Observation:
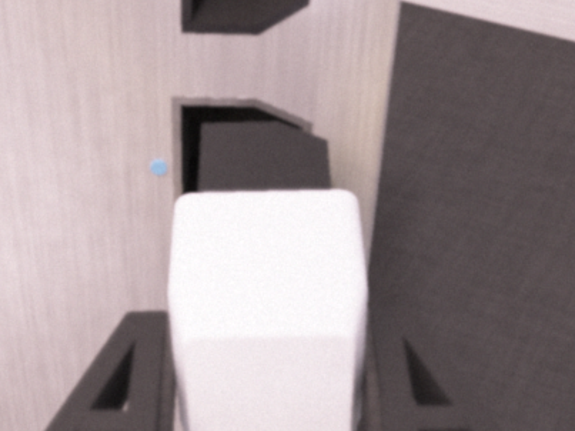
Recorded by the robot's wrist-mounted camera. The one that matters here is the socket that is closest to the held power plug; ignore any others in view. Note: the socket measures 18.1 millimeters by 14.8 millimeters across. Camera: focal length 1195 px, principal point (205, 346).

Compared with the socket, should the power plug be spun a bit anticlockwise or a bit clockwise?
clockwise
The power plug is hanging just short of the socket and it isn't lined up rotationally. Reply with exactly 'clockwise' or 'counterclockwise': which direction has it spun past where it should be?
counterclockwise
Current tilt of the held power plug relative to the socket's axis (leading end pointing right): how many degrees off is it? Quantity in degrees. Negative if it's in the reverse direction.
-1
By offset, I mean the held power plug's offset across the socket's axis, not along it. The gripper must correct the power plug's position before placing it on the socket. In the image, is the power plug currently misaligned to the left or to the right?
To the right
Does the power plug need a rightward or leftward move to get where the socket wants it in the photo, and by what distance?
Leftward, 3.1 mm
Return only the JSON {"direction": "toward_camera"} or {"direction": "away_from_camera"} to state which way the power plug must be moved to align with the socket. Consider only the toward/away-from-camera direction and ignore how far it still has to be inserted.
{"direction": "away_from_camera"}
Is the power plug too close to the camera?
Yes.
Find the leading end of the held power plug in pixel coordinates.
(265, 184)
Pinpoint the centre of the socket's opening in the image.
(240, 168)
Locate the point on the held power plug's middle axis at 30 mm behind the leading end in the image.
(268, 362)
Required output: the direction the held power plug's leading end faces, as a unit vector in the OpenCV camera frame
[0.03, -0.69, 0.72]
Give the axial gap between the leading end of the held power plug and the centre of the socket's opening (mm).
7.0 mm
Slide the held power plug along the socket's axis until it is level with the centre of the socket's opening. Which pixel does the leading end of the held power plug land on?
(266, 150)
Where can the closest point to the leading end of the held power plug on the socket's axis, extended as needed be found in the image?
(239, 202)
